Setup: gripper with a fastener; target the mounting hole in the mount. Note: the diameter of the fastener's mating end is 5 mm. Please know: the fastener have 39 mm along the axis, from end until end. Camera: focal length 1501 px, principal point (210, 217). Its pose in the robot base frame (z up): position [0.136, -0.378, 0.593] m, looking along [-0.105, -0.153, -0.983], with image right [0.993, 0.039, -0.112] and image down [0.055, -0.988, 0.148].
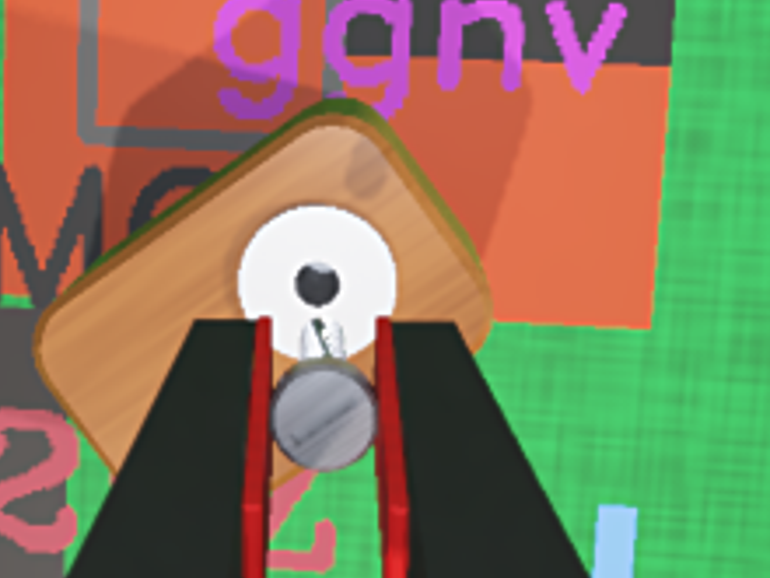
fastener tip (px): (322, 336)
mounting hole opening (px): (317, 284)
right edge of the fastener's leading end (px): (344, 337)
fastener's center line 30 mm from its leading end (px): (323, 396)
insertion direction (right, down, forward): [0.11, -0.15, 0.98]
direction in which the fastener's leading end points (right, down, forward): [0.07, -0.10, 0.99]
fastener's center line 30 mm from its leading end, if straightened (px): (309, 410)
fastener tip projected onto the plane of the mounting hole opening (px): (327, 303)
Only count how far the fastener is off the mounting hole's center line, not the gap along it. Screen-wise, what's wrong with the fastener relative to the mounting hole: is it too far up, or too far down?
It's too far down on the screen.
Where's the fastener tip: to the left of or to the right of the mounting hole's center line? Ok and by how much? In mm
right, 1.3 mm
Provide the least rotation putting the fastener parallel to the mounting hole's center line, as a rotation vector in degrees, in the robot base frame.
[3, -2, 0]
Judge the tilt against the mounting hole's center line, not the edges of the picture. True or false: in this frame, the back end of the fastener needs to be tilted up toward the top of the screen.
False
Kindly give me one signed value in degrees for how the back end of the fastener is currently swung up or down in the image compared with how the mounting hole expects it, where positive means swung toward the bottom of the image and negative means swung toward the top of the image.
-3°
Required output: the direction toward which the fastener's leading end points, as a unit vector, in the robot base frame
[-0.04, -0.05, -1.00]
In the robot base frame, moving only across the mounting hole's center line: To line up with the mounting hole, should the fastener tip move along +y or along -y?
+y
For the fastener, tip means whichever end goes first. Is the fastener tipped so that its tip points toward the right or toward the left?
Its tip points toward the left.
